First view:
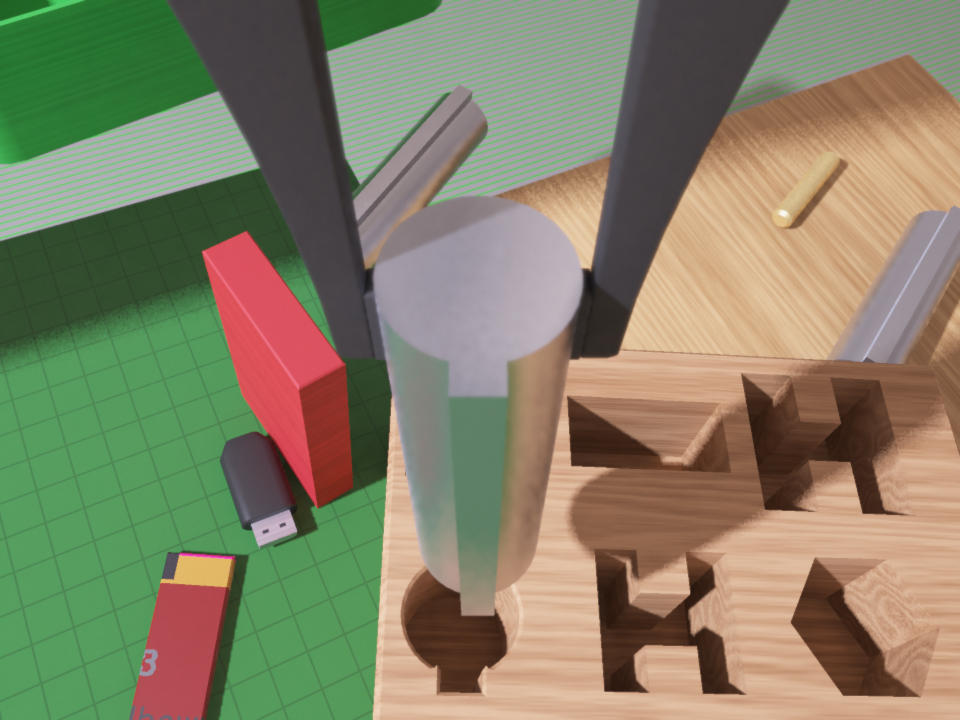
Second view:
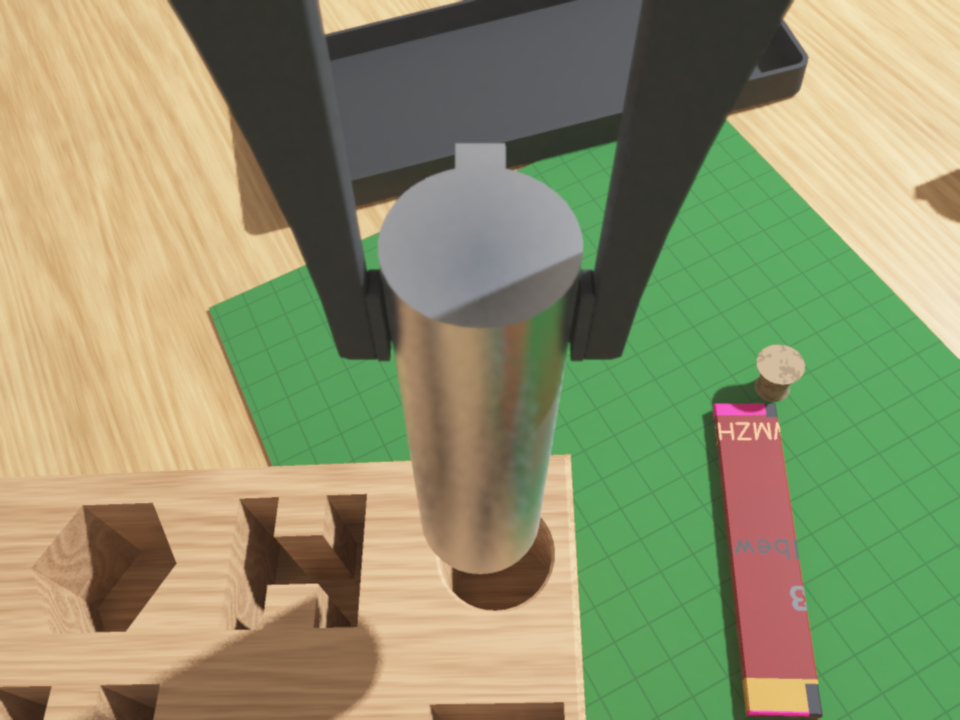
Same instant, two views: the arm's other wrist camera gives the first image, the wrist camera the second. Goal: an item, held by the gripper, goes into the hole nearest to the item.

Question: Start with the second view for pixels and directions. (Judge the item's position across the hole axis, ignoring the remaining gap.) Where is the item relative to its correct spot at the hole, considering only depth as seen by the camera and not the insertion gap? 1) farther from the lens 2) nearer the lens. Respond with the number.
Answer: 2

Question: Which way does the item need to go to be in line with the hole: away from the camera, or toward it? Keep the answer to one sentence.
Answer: It needs to go away from the camera.

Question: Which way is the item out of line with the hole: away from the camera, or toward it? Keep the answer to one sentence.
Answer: It is out of line toward the camera.

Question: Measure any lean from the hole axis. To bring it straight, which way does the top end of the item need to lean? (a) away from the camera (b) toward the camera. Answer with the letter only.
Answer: a

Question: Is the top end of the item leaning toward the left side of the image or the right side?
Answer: Right side

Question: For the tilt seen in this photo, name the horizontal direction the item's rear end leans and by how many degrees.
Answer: Right, 5°
